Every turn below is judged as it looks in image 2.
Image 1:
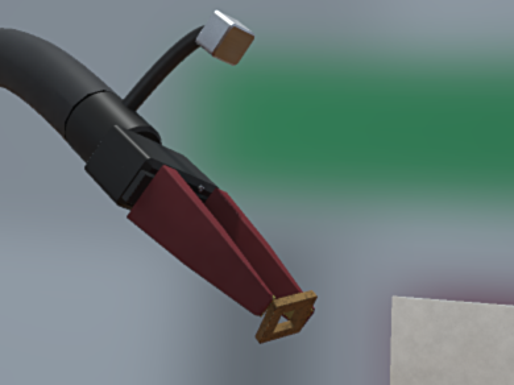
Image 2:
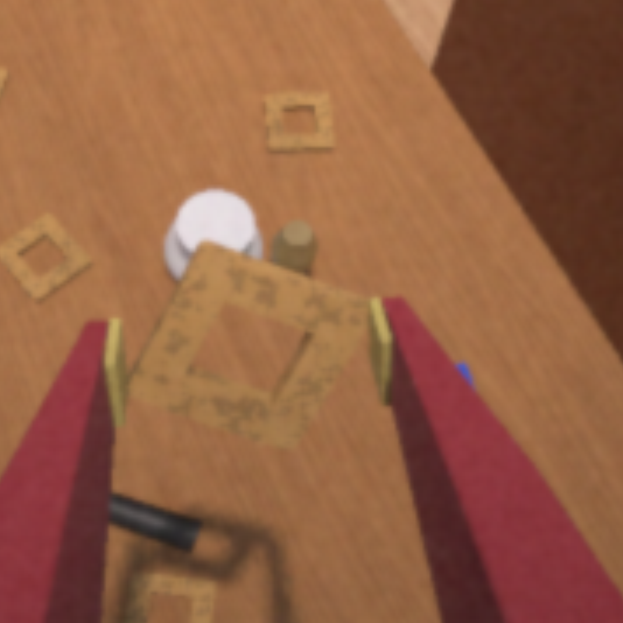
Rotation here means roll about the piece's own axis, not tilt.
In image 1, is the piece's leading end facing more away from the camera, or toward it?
Toward
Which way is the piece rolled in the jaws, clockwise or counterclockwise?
Clockwise
